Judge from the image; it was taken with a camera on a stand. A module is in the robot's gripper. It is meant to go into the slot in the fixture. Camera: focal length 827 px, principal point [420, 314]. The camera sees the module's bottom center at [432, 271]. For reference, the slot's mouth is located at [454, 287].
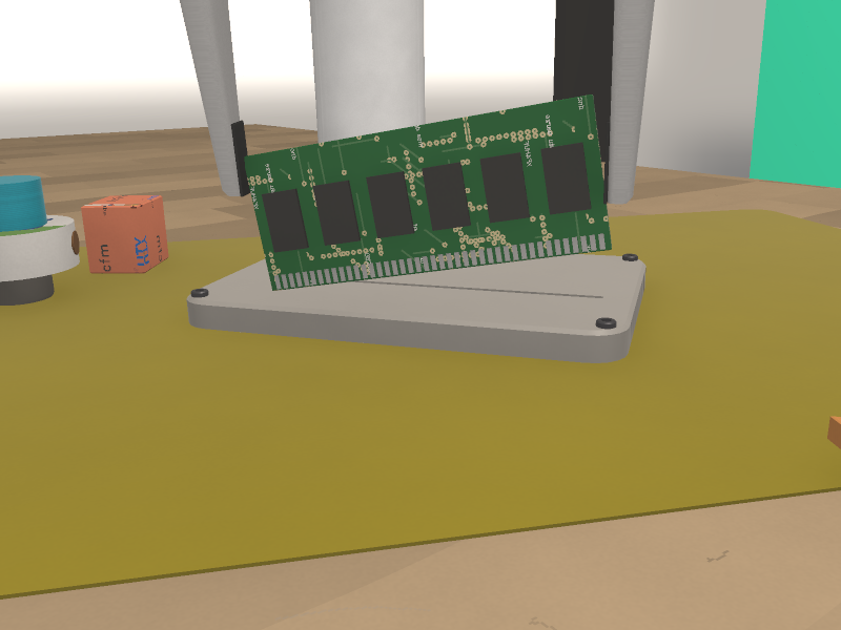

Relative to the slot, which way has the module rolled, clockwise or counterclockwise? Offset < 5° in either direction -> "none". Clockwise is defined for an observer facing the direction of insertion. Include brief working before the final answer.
Across its bottom, its midline runs from [281, 289] to [602, 250]
Matched to the slot, that would run from [284, 287] to [602, 252]
So it's rolled about 3° counterclockwise
Answer: none
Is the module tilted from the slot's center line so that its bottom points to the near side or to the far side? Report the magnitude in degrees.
Near side, 3°
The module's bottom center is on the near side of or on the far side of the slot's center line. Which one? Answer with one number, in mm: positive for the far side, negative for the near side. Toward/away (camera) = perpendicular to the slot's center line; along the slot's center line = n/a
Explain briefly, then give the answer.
Bottom at [432, 271], slot at [454, 287]
Gap along the axis ≈ 15.1 mm
Pushed straight in, it lands at [432, 330]
Its miss has a component of 41.9 px to the near side
Scale that way ≈ 1.03 px/mm
Offset = 41.9 / 1.03 = 40.7 mm
Answer: -40.7
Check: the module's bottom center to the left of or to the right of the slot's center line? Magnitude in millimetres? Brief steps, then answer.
Bottom at [432, 271], slot at [454, 287]
Gap along the axis ≈ 15.1 mm
Pushed straight in, it lands at [432, 330]
Its miss has a component of 21.7 px left
Scale that way ≈ 3.68 px/mm
Offset = 21.7 / 3.68 = 5.9 mm
Answer: Left, 5.9 mm
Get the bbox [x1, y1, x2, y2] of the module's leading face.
[279, 249, 603, 290]
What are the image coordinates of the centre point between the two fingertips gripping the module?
[415, 197]
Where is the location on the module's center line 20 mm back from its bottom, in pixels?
[417, 189]
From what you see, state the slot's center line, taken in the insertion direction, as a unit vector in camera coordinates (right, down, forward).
[0.02, 0.96, 0.29]
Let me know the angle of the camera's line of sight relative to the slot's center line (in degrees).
75°
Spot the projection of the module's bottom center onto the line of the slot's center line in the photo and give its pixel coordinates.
[454, 237]
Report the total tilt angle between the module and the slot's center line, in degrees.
10°
